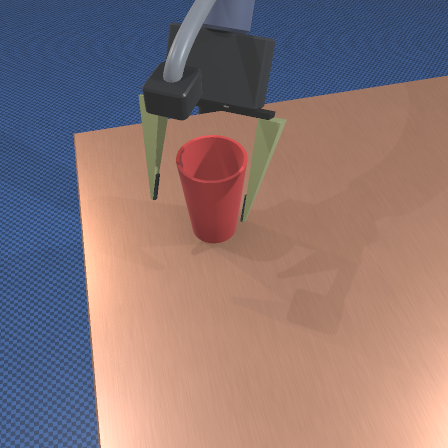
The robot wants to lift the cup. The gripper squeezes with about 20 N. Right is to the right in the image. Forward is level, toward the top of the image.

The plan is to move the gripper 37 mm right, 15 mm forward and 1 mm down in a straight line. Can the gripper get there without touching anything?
No.
